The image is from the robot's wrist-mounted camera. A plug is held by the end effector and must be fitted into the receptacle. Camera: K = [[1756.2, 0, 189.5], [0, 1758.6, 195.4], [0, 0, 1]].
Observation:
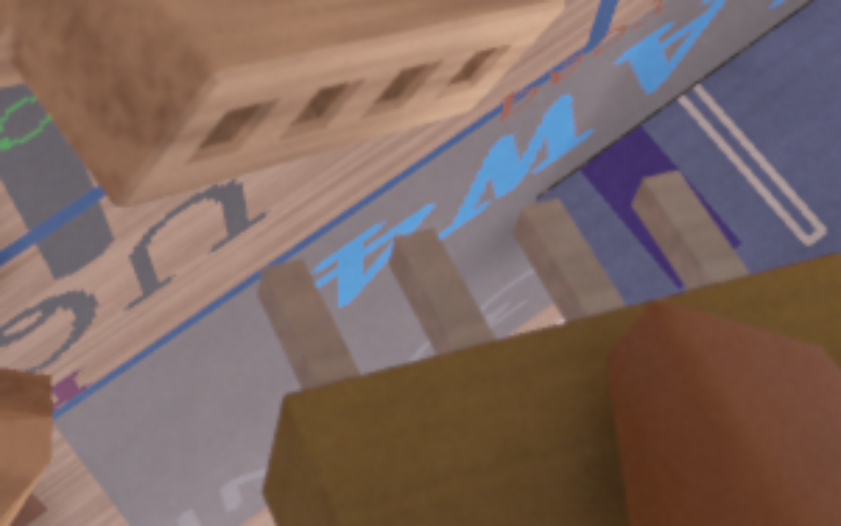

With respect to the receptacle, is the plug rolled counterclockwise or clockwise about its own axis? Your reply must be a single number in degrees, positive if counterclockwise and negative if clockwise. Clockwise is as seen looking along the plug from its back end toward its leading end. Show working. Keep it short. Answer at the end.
Across its leading end, its midline runs from (259, 281) to (672, 183)
Matched to the receptacle, that would run from (291, 214) to (630, 244)
So it's rolled about 24° counterclockwise
Answer: 24
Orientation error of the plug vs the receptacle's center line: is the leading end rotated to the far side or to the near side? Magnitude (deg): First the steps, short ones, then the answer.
If it were straight, the plug would be seen about 78° from end-on
It's seen about 59° from end-on
Its back end leans 78 - 59 = 19° to the near side, so its leading end points to the far side
Answer: far side, 19 degrees
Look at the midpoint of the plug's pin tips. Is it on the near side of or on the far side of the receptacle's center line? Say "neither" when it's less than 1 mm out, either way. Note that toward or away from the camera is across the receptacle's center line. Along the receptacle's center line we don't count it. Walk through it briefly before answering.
Leading end at (473, 230), receptacle at (363, 98)
Gap along the axis ≈ 10.3 mm
Pushed straight in, it lands at (366, 95)
Its miss has a component of 0.8 px to the near side
Scale that way ≈ 5.1 px/mm
Offset = 0.8 / 5.1 = 0.2 mm
Answer: neither
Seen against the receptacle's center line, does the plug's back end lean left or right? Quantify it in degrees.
left, 7 degrees
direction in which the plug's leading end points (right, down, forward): [-0.34, -0.73, 0.59]
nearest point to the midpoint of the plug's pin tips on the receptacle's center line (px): (470, 233)
